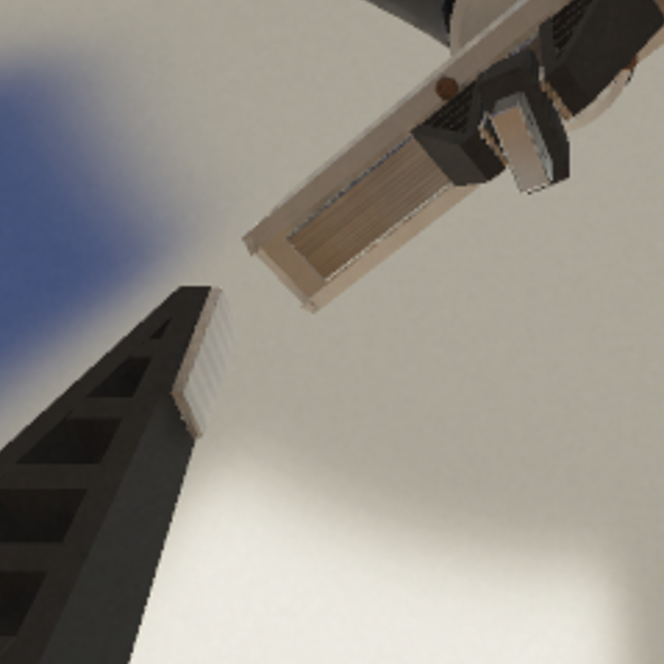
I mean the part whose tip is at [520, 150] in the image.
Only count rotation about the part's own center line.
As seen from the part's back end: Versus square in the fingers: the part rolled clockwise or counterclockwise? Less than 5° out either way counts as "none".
counterclockwise
